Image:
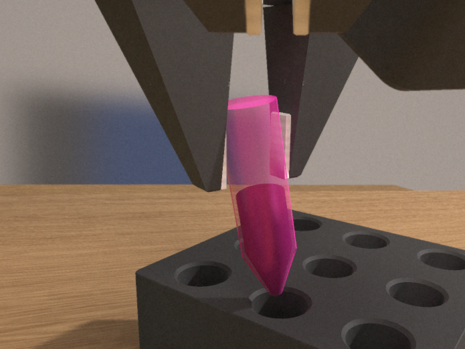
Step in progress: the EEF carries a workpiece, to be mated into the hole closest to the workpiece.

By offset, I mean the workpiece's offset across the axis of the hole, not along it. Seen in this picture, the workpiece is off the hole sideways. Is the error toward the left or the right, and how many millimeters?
Toward the left, 2 mm

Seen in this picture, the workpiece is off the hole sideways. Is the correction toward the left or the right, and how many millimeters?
Toward the right, 2 mm

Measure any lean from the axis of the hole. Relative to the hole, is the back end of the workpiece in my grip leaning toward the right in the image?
No

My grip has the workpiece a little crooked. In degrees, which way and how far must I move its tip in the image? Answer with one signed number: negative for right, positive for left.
8.7°

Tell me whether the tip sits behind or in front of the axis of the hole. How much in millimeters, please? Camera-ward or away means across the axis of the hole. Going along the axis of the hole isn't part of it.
1 mm behind

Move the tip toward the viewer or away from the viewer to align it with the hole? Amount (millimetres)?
1 mm toward

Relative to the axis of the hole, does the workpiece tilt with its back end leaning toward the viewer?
Yes

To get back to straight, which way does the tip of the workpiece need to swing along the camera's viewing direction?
Toward the camera
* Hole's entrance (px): (279, 301)
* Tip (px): (275, 292)
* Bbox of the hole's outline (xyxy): [251, 287, 308, 316]
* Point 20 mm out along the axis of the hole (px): (281, 250)
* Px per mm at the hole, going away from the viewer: 1.4
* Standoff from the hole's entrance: 3 mm
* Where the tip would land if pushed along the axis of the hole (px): (275, 299)
